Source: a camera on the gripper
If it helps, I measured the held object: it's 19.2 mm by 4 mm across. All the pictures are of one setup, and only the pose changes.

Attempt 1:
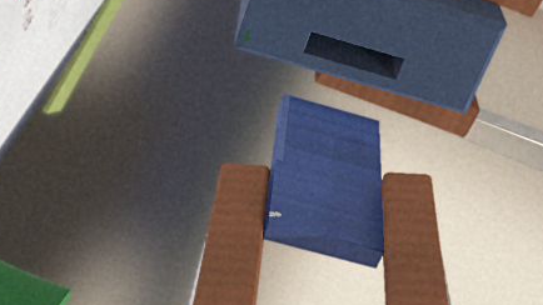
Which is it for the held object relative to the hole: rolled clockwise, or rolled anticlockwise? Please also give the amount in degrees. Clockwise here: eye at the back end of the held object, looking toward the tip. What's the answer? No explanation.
anticlockwise, 0.6 degrees

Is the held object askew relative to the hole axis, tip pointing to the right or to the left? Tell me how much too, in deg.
right, 2.3 degrees

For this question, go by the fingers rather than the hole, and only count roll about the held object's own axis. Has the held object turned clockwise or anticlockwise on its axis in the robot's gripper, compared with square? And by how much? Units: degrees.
clockwise, 15.0 degrees

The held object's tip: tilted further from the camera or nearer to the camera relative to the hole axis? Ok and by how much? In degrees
nearer, 1.9 degrees

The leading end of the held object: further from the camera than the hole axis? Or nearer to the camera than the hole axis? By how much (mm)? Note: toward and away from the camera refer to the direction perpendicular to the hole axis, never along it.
further, 3 mm
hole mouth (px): (353, 56)
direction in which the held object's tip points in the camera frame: [0.01, -0.46, 0.89]
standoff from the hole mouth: 17 mm

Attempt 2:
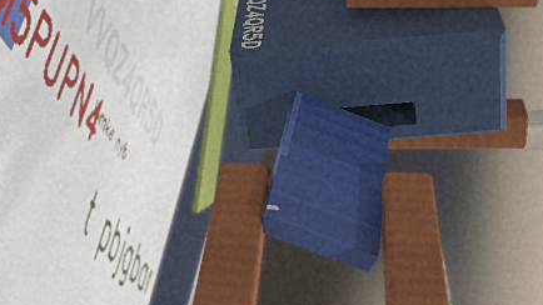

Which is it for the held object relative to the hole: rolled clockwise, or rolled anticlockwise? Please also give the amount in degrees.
clockwise, 26.4 degrees

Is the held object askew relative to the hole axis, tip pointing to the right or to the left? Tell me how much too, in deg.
right, 6.5 degrees

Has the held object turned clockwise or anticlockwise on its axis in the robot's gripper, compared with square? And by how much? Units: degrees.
clockwise, 18.2 degrees

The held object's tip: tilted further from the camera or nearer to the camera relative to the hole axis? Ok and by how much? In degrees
nearer, 0.1 degrees

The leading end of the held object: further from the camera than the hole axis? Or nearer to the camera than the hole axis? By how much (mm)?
nearer, 1 mm
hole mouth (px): (363, 117)
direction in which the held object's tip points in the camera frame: [0.09, -0.44, 0.89]
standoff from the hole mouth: 1 mm
